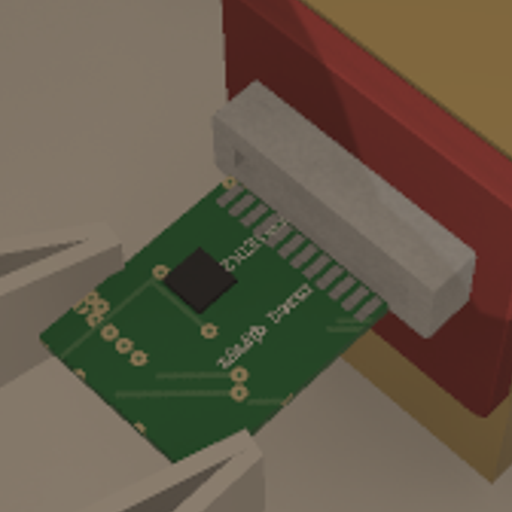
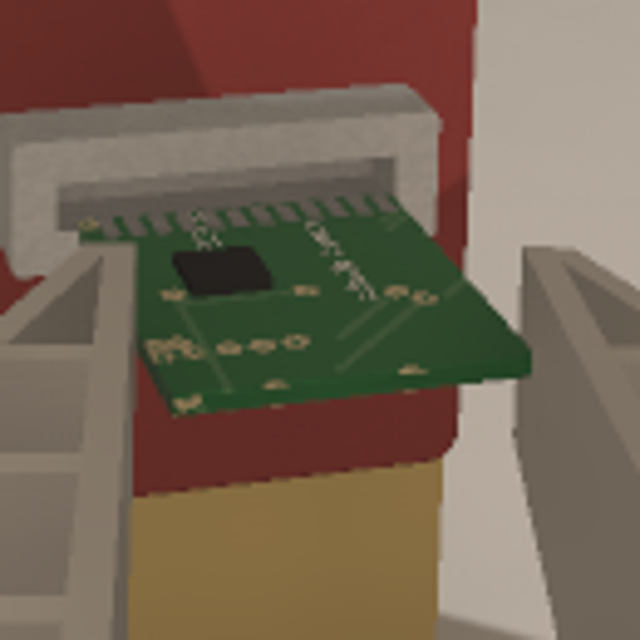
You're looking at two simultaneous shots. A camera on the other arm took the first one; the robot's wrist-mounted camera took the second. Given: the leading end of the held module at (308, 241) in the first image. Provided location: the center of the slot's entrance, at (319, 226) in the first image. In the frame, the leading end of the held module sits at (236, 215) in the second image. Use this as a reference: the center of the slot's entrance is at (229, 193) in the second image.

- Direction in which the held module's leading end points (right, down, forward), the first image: [0.70, -0.62, 0.36]
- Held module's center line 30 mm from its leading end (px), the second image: (356, 384)
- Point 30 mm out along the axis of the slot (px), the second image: (347, 358)
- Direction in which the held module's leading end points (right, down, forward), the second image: [-0.26, -0.24, 0.93]
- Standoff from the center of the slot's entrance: 0.0018 m
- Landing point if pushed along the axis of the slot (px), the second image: (230, 206)
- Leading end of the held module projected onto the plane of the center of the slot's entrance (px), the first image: (319, 231)
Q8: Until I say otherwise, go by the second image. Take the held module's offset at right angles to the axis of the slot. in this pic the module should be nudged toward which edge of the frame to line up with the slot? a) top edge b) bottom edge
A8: a
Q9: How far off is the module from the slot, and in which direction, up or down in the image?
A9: 1.1 mm down
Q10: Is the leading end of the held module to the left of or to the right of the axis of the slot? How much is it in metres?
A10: Right, 0.0001 m
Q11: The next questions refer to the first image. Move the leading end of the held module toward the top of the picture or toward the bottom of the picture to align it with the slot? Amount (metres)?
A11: Up, 0.0005 m
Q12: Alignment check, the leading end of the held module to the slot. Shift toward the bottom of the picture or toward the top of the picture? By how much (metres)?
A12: Up, 0.0005 m
